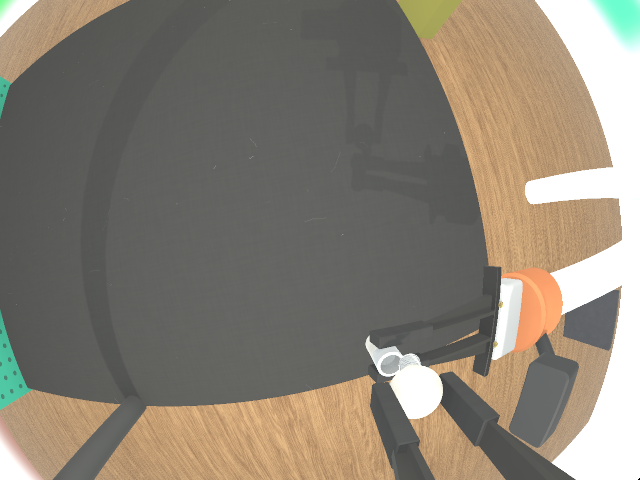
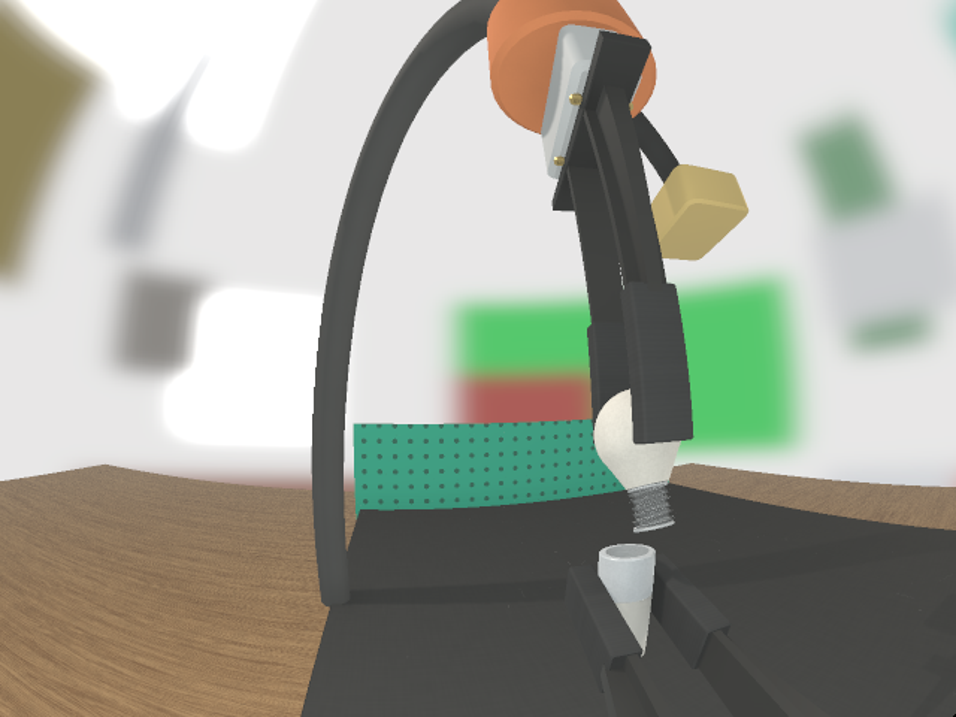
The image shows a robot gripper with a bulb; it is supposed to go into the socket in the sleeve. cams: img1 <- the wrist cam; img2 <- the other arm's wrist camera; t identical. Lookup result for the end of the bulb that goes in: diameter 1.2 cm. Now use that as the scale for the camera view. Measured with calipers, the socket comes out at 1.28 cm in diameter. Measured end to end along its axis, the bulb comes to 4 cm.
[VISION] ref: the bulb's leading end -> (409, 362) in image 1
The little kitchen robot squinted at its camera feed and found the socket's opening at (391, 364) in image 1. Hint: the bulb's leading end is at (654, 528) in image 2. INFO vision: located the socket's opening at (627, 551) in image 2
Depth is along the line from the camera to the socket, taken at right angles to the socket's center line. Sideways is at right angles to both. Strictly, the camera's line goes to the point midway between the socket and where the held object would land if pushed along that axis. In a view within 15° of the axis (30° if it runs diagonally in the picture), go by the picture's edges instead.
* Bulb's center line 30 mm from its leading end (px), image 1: (416, 396)
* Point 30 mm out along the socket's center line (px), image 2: (628, 448)
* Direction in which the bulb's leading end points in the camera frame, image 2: [0.07, 0.89, -0.45]
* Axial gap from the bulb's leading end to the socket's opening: 8 mm
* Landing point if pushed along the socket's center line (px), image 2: (652, 555)
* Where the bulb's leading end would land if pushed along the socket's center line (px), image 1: (404, 356)
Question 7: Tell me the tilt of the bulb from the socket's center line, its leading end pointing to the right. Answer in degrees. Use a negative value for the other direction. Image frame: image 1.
14
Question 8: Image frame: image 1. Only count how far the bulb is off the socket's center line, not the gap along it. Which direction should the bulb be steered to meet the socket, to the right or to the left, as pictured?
It should be steered to the left.
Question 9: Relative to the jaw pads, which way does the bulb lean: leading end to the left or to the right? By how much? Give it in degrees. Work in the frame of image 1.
Right, 13 degrees
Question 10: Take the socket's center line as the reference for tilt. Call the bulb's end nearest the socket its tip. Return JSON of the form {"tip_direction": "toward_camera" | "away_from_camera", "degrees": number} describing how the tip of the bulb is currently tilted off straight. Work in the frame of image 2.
{"tip_direction": "toward_camera", "degrees": 10}
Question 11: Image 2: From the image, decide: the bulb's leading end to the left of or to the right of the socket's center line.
Right
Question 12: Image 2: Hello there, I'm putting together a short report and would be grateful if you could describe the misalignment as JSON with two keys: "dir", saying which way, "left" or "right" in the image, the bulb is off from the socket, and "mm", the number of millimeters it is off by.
{"dir": "right", "mm": 7}
